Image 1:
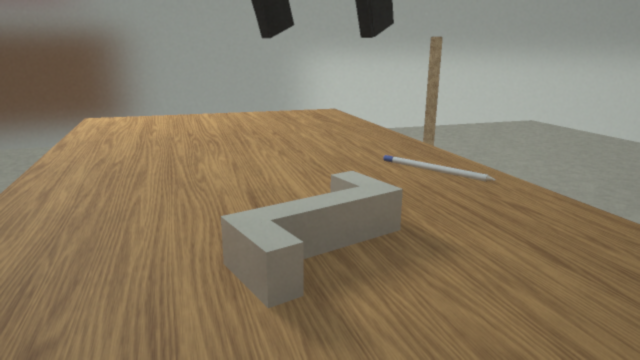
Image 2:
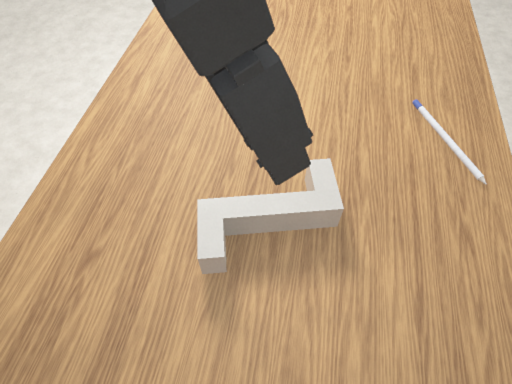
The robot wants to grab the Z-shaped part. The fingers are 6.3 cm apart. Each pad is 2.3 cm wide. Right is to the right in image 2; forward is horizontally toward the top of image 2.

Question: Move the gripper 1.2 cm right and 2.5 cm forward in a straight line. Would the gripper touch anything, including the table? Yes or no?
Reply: No
